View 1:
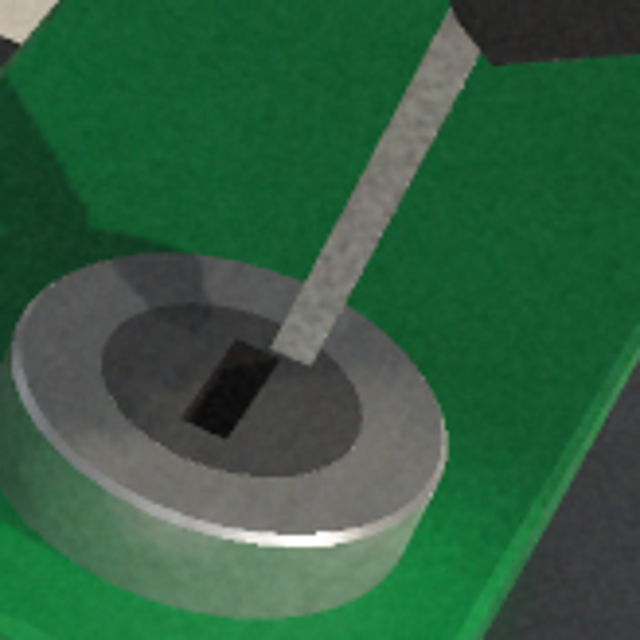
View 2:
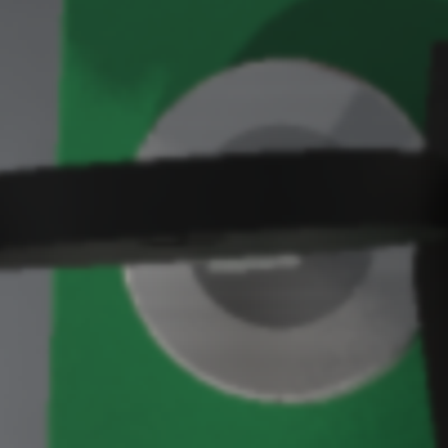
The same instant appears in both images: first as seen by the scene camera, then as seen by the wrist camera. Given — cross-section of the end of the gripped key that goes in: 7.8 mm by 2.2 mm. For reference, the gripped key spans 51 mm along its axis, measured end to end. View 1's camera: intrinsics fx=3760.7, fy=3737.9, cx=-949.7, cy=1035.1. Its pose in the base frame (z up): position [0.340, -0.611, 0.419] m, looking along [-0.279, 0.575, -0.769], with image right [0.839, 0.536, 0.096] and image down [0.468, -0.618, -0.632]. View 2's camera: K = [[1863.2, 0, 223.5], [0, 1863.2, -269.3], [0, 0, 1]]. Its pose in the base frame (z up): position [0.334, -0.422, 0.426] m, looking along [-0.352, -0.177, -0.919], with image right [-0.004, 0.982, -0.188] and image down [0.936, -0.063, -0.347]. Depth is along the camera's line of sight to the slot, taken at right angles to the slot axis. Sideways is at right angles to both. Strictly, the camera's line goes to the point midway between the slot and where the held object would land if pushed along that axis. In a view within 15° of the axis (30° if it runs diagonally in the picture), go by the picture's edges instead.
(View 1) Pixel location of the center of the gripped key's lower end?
[296, 347]
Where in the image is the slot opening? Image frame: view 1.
[231, 389]
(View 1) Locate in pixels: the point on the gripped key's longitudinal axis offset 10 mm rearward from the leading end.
[383, 183]
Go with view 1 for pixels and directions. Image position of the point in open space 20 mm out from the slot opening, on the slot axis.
[370, 75]
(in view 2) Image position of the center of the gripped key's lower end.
[243, 253]
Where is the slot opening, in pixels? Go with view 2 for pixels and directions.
[279, 224]
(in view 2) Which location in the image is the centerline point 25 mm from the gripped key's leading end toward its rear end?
[217, 232]
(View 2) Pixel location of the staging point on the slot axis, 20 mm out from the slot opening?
[225, 190]
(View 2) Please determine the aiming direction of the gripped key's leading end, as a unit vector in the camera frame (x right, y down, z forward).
[0.07, 0.31, 0.95]
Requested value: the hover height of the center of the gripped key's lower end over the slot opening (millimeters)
5.2
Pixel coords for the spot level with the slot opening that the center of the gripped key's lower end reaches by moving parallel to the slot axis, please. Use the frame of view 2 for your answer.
[256, 259]
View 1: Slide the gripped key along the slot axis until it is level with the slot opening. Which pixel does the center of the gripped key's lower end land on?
[261, 423]
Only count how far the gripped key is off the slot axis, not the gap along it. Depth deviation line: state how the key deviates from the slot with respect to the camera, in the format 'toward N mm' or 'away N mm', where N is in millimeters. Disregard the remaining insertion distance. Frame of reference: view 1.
toward 1.9 mm
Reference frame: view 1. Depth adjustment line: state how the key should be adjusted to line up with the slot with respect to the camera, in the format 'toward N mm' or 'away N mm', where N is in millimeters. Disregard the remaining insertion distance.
away 1.9 mm
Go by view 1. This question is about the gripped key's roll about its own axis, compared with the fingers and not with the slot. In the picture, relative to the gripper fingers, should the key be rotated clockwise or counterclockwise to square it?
It should be rotated clockwise.
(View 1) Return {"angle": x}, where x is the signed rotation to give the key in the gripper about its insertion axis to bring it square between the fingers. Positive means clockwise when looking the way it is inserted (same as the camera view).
{"angle": 4}
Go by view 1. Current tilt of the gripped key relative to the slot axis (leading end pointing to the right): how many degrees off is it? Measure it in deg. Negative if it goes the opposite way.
-3
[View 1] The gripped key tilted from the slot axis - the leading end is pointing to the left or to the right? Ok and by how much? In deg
3° left
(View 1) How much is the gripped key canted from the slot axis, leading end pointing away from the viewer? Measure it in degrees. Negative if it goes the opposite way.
-7
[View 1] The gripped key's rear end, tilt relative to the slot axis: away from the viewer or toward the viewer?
away
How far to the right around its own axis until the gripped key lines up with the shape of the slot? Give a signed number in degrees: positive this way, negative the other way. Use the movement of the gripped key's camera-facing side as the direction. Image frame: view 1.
-3
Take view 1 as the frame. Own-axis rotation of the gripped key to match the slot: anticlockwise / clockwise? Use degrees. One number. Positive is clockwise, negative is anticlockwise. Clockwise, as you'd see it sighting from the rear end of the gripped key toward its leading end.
3
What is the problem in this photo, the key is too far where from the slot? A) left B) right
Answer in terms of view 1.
B
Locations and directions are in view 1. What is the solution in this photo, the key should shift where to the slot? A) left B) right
A
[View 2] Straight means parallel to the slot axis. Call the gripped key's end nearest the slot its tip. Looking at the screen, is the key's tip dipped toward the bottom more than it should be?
No
